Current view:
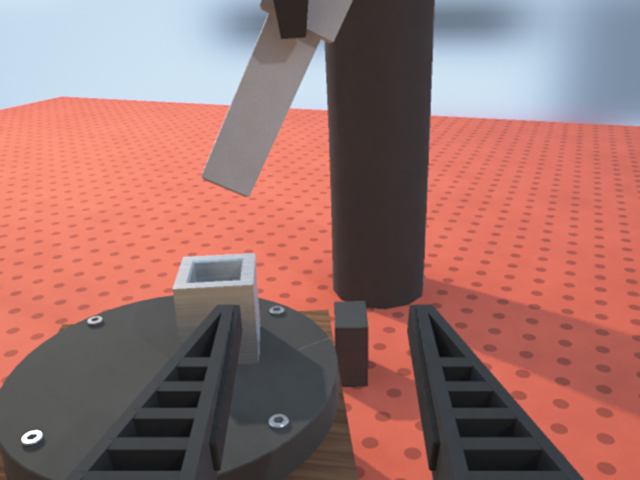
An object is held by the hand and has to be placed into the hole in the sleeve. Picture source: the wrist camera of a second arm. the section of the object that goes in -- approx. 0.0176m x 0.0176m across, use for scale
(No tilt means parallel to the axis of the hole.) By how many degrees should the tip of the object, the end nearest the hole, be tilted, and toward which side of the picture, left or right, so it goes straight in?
26.4° to the right

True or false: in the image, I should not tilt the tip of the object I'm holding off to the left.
True

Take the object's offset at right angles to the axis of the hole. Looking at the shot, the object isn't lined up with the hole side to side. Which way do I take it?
Left

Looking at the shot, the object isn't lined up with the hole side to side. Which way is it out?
Right

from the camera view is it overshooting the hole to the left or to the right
to the right
